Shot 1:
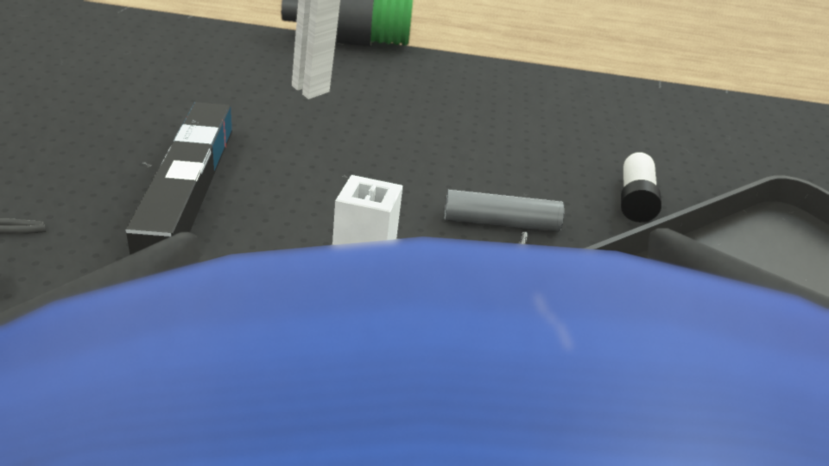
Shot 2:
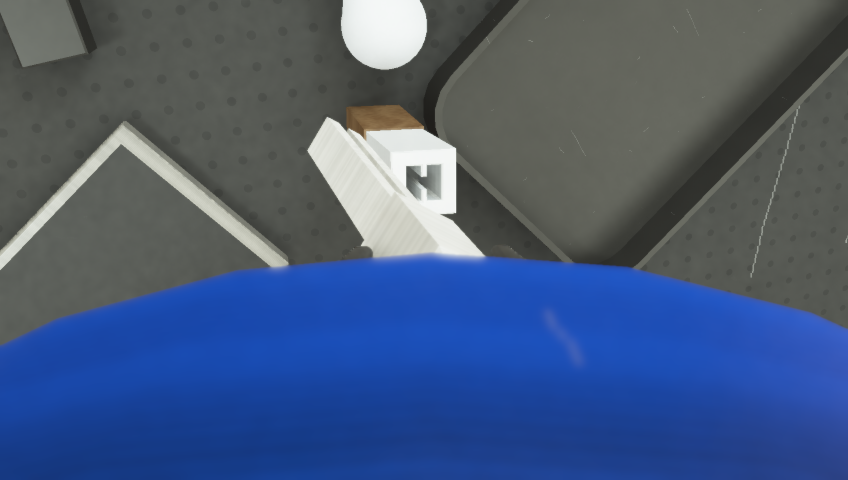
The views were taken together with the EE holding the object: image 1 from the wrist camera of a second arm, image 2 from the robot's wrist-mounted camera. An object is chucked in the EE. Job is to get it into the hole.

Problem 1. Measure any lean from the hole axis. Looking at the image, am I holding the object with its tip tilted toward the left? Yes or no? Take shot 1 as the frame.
Yes

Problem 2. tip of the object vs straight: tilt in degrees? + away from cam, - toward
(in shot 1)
+11°

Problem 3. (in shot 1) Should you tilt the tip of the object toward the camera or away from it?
toward

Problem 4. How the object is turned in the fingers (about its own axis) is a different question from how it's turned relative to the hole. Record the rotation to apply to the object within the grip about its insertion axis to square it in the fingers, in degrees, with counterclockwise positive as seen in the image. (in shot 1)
+35°

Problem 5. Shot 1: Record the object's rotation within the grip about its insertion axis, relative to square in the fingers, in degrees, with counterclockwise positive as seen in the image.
-35°

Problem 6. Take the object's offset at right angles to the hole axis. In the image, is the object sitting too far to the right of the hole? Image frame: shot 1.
No

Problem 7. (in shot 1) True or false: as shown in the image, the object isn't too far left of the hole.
False

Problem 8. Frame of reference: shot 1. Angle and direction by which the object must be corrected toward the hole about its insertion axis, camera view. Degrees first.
32° counterclockwise

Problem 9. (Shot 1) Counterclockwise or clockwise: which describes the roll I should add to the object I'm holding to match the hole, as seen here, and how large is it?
Counterclockwise, 32°.

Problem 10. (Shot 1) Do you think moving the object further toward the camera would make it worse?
No

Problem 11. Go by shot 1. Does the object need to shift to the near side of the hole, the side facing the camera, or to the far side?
near
